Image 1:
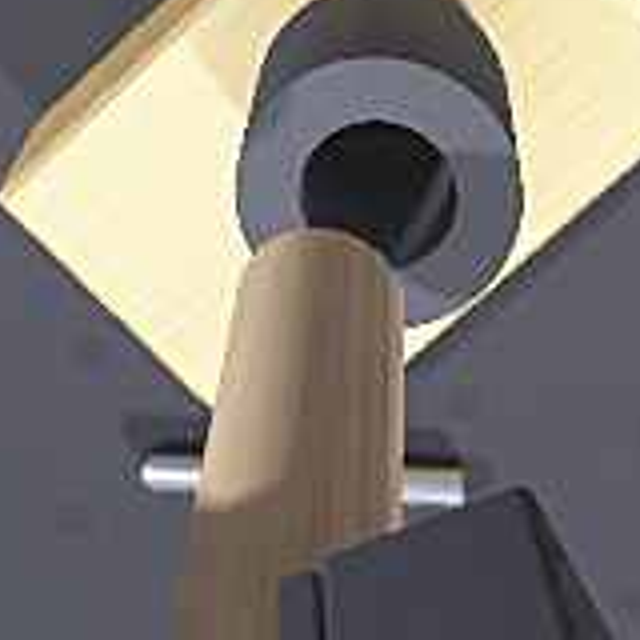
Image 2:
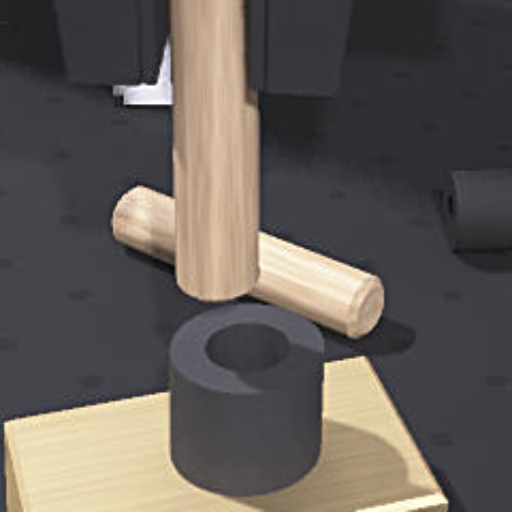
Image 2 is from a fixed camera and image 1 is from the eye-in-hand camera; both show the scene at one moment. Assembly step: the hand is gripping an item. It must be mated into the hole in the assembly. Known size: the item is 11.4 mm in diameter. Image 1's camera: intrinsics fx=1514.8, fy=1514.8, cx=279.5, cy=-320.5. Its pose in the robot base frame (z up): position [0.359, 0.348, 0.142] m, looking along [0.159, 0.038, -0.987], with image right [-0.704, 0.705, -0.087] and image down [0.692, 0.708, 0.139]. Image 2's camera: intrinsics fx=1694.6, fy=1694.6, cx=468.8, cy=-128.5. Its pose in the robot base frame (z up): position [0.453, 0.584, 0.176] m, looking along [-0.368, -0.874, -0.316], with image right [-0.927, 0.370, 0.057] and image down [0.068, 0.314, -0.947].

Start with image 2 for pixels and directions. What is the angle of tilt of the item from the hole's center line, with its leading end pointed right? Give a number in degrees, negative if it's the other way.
1

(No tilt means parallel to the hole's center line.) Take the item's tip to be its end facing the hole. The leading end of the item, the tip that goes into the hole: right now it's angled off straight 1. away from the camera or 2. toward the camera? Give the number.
1
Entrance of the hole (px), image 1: [377, 195]
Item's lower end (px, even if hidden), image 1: [320, 293]
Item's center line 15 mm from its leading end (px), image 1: [306, 442]
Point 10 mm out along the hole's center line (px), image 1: [374, 265]
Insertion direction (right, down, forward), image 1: [0.09, -0.14, 0.99]
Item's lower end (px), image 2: [218, 283]
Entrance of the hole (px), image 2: [247, 346]
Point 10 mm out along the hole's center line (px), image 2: [248, 285]
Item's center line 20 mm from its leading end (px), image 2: [216, 158]
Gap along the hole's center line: 10.3 mm
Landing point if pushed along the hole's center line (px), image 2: [217, 347]
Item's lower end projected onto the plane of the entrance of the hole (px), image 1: [329, 219]

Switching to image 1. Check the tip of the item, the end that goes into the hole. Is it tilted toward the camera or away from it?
Toward the camera

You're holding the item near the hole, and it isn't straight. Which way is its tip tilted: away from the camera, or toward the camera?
toward
